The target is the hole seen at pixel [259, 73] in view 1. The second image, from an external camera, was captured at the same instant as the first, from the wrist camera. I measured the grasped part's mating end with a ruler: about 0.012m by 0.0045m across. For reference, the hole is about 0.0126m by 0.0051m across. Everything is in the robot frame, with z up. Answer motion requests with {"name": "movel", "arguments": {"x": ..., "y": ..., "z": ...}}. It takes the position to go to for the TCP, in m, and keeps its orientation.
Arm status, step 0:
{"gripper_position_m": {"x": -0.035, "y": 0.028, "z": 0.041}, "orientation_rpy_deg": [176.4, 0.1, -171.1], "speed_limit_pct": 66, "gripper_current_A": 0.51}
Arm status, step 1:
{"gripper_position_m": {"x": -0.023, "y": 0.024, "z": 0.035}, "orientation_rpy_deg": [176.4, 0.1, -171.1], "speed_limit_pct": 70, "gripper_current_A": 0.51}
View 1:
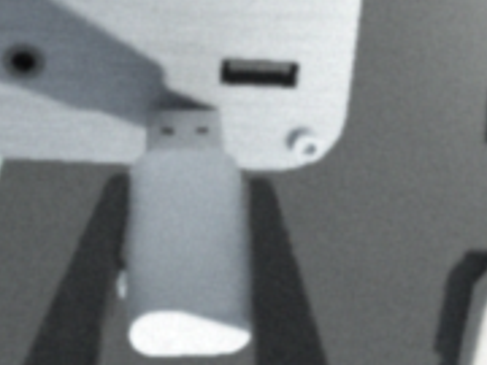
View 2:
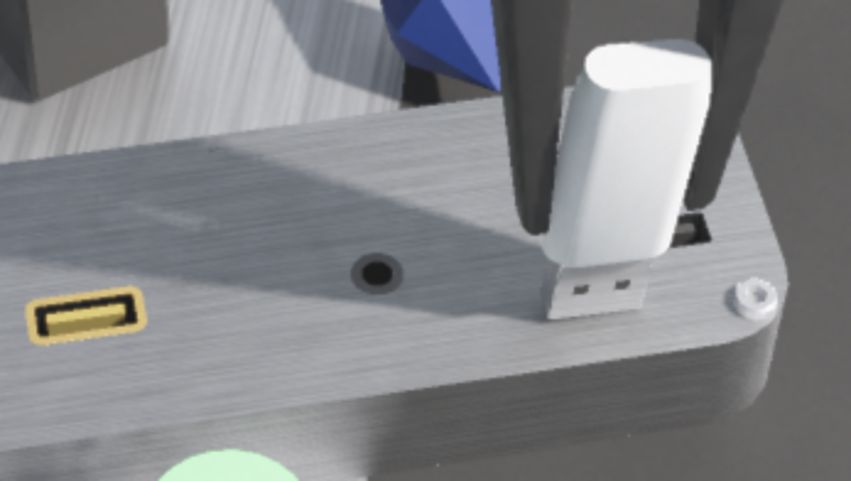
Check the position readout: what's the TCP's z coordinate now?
0.035 m
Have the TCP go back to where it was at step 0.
{"name": "movel", "arguments": {"x": -0.035, "y": 0.028, "z": 0.041}}
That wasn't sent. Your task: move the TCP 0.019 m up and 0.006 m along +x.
{"name": "movel", "arguments": {"x": -0.017, "y": 0.024, "z": 0.054}}
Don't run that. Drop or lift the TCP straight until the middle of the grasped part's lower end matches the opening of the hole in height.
{"name": "movel", "arguments": {"x": -0.023, "y": 0.024, "z": 0.034}}
